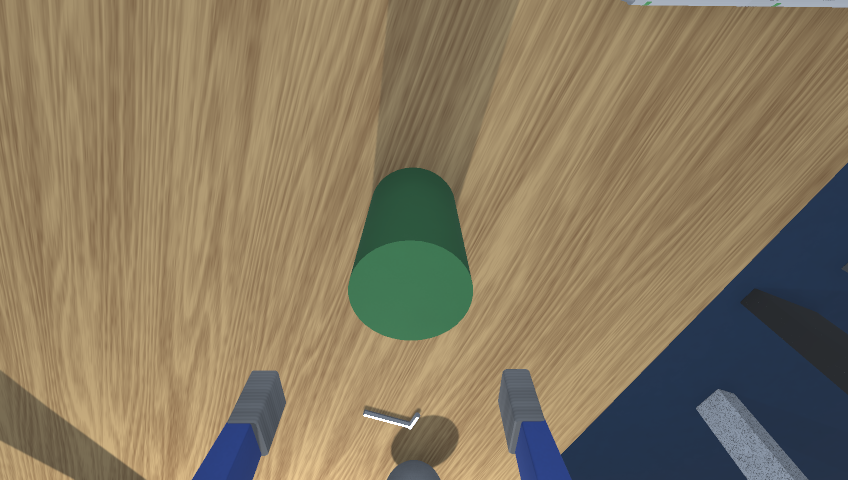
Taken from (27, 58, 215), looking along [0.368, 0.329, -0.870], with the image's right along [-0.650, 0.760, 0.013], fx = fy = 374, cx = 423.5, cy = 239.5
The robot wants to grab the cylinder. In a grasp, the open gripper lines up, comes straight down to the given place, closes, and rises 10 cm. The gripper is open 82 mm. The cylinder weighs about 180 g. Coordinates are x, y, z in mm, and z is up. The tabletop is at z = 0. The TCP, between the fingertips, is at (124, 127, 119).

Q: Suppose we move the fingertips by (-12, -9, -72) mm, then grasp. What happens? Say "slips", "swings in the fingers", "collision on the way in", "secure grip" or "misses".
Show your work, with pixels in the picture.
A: Open fingertips: (323, 252) and (479, 252)
Their height above the table: 47 mm
Way in: clear.
The fingers overlap it by 41 mm from their tips.
Width at the pads: 52 mm
Once gripped, the pads press on it head-on.
Weight: about 180 g
Center of mass: (412, 243), 4 mm horizontally from the middle of where it's gripped
The pads can hold that.
Answer: secure grip
